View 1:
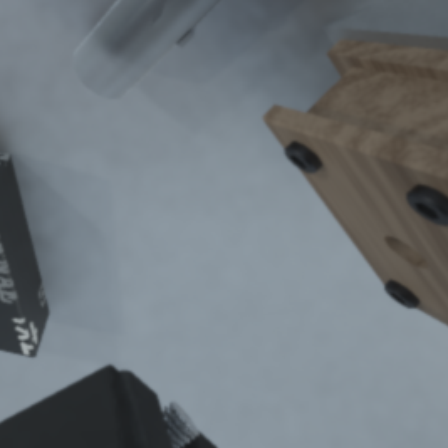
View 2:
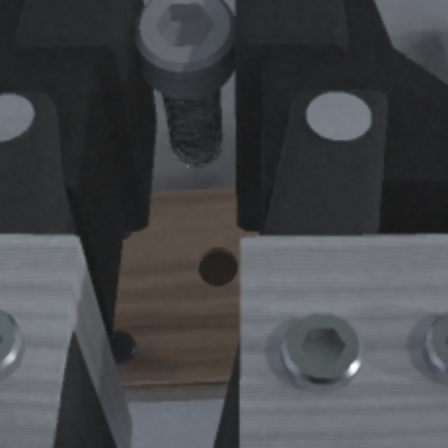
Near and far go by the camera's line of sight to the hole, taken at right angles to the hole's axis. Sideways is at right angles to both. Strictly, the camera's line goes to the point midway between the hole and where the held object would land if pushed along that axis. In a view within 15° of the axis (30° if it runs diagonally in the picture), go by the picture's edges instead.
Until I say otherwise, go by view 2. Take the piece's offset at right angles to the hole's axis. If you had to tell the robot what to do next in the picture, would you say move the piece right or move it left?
I'd say move it right.
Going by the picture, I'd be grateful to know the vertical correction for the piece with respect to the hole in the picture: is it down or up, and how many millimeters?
Down, 6 mm
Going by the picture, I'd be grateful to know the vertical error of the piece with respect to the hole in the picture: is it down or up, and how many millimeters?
Up, 6 mm
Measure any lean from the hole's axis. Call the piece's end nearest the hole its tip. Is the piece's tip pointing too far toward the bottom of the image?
Yes
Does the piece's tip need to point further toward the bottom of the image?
No
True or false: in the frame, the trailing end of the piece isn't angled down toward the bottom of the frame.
True
